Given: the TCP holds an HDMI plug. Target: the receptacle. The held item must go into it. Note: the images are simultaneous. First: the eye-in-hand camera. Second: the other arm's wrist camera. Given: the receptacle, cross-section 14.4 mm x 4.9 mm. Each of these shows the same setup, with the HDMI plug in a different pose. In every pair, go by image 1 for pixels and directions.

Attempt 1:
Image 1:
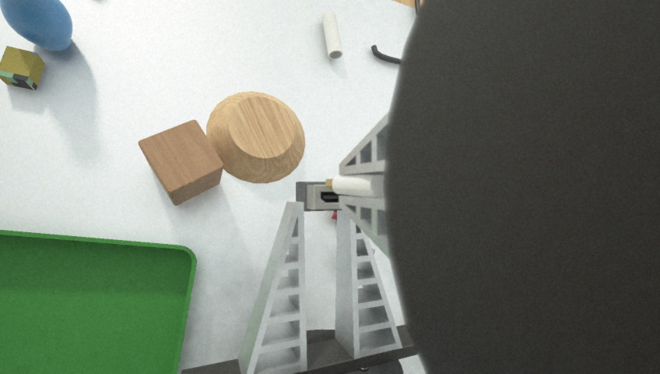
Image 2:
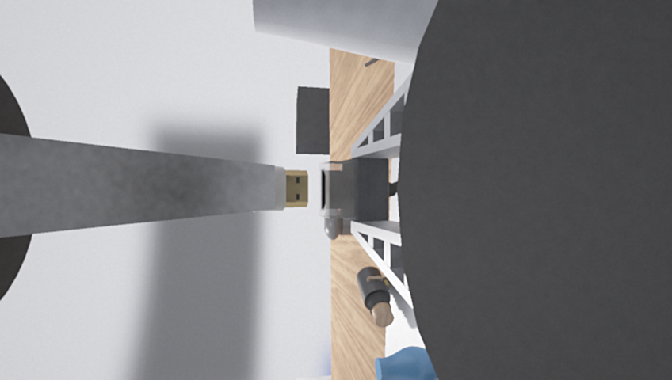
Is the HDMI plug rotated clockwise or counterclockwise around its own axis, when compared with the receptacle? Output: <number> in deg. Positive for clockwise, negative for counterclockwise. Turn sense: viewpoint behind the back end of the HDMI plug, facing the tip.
-0.4

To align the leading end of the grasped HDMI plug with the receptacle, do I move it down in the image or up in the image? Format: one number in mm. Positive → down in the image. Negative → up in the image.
5.6

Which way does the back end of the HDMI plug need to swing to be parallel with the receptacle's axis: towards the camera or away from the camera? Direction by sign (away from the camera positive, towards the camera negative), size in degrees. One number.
-0.1

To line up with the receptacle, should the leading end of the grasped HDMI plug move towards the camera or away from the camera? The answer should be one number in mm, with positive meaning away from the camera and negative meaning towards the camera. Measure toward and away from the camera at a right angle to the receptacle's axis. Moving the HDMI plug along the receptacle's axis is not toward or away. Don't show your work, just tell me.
-0.1
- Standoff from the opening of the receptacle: 4.6 mm

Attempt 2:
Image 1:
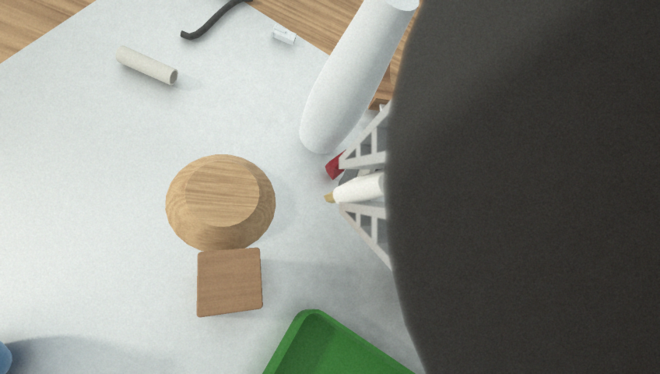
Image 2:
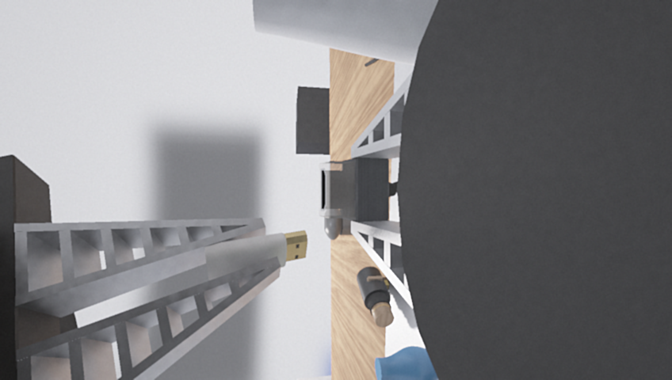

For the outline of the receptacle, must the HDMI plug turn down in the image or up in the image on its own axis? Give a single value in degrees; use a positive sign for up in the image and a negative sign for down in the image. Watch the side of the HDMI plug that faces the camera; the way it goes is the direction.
-35.3

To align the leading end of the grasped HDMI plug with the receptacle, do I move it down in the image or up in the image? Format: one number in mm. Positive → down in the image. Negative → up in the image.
-1.8

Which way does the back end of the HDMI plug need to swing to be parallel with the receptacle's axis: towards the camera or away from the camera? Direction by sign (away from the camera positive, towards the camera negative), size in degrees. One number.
4.8

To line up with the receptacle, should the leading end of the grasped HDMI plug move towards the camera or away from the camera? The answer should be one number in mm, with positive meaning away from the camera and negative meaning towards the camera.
28.4
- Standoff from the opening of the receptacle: 1.9 mm
